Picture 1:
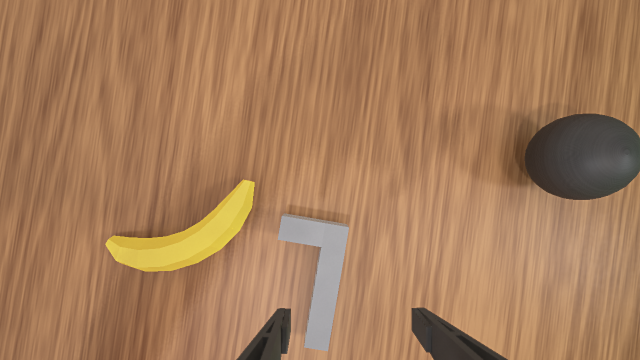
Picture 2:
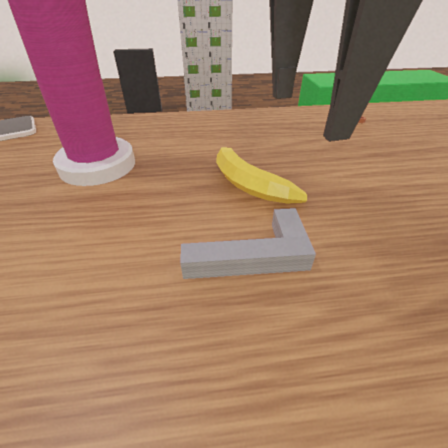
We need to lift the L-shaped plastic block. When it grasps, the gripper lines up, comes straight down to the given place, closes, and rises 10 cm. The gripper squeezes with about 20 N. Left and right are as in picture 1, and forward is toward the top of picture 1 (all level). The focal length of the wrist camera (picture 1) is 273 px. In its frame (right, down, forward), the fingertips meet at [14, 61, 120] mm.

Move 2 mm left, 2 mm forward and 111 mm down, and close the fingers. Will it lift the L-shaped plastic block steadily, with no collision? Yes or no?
Yes

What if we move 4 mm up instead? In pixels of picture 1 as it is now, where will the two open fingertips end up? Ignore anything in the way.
[290, 323] and [414, 322]

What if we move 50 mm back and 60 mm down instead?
[298, 351] and [379, 350]
